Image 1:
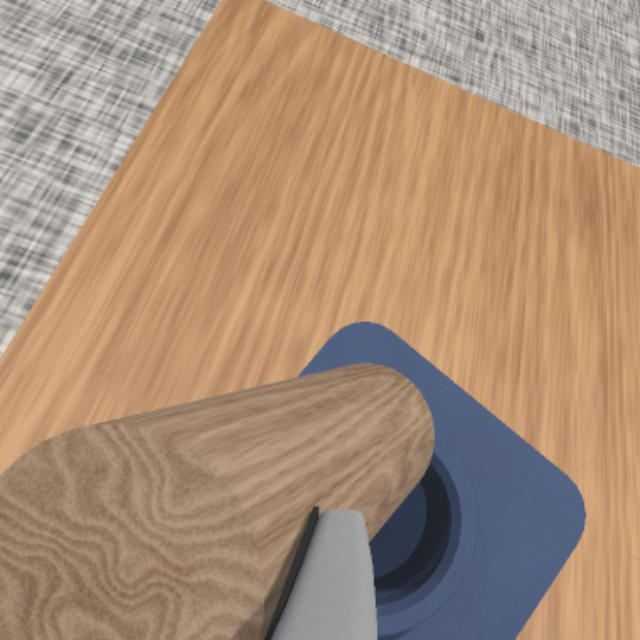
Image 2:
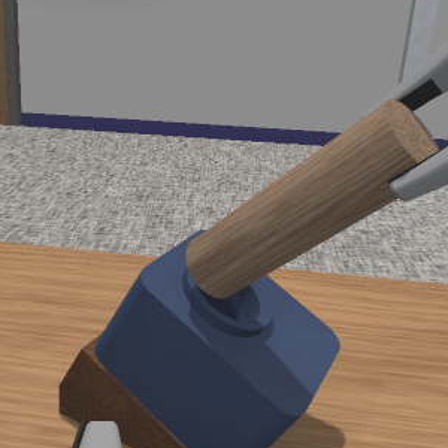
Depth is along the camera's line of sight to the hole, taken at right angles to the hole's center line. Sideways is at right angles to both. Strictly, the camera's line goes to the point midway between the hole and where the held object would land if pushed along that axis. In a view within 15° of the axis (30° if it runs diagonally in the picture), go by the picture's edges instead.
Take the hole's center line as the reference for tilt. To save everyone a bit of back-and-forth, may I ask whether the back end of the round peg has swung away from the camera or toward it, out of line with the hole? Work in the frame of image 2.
Toward
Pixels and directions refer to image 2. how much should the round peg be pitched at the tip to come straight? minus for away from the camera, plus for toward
+8°
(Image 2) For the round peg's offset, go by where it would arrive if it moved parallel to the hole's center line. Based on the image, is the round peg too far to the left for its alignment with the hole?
Yes
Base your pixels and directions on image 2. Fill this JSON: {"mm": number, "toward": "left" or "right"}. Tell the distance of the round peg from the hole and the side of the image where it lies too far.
{"mm": 13.2, "toward": "left"}
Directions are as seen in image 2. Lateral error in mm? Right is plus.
-13.2 mm
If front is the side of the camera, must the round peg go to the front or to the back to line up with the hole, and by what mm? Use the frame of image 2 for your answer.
To the back, 11.9 mm.
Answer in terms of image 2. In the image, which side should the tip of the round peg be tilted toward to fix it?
Right
